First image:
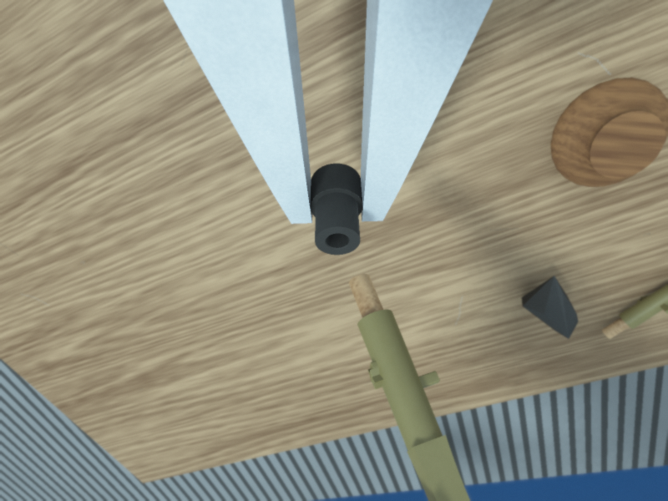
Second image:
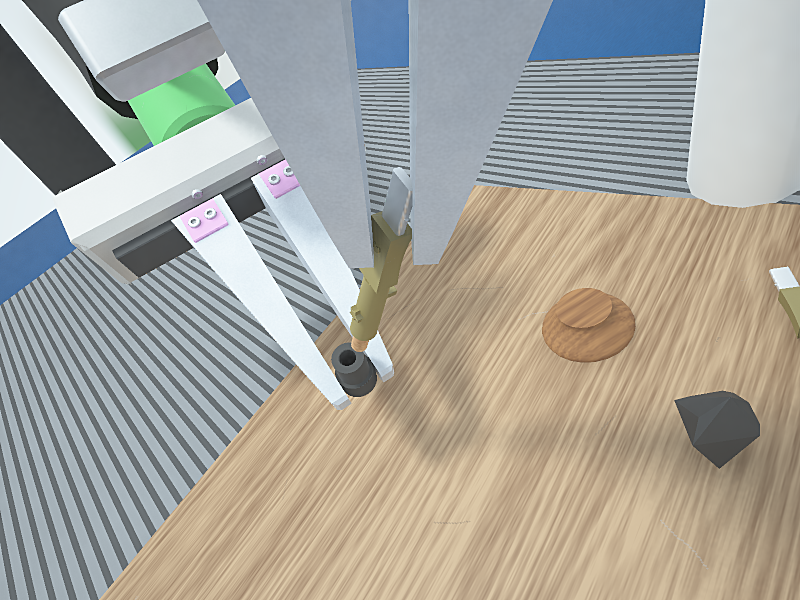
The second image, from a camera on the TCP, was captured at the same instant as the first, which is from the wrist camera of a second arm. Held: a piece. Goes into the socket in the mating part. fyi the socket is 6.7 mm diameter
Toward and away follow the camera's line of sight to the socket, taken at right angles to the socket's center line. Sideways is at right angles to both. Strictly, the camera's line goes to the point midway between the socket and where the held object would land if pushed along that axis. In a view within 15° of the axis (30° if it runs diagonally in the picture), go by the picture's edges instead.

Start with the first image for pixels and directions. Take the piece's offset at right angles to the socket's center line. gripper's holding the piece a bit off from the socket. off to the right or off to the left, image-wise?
to the right
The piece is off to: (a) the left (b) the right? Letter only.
b
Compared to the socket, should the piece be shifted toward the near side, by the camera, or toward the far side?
Toward the near side, 4 mm.
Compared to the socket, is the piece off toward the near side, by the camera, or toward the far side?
Toward the far side, 4 mm.
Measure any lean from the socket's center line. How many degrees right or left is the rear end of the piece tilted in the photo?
17° right.
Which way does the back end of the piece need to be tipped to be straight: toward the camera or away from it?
The back end needs to be tipped toward the camera.
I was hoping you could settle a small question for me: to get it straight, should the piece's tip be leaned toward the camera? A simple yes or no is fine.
No
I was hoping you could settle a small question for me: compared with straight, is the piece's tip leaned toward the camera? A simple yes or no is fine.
Yes
